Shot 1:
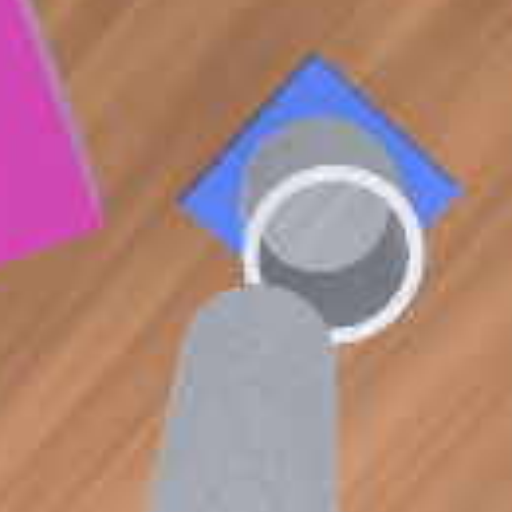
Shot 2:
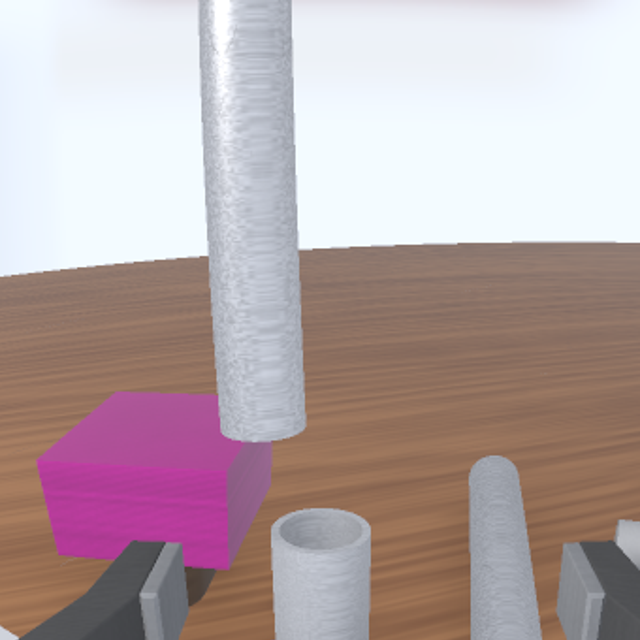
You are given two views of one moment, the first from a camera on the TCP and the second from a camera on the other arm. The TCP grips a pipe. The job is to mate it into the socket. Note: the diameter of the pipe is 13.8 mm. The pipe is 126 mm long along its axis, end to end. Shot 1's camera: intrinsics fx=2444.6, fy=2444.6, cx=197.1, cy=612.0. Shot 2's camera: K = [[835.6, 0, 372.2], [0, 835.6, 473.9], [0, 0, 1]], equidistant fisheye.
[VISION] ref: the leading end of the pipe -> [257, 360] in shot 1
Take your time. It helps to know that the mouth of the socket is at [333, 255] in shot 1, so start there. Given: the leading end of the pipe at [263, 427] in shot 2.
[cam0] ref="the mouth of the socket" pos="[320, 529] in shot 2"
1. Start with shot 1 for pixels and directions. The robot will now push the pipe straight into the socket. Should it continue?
Not yet. Swing the pipe's back end 2.6 degrees right, pivoting on its tip. Shift the pipe 7.6 mm right and 5.2 mm toward the top of the picture. Then guide it straight in.
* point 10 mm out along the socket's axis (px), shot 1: [339, 279]
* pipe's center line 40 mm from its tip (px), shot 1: [244, 496]
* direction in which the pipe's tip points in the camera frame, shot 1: [0.05, -0.34, 0.94]
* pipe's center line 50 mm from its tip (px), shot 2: [247, 110]
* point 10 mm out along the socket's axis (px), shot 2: [320, 476]
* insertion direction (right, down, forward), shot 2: [-0.02, 0.92, 0.40]
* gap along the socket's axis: 19.0 mm
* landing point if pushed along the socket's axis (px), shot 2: [267, 532]
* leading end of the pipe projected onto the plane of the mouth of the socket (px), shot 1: [252, 309]
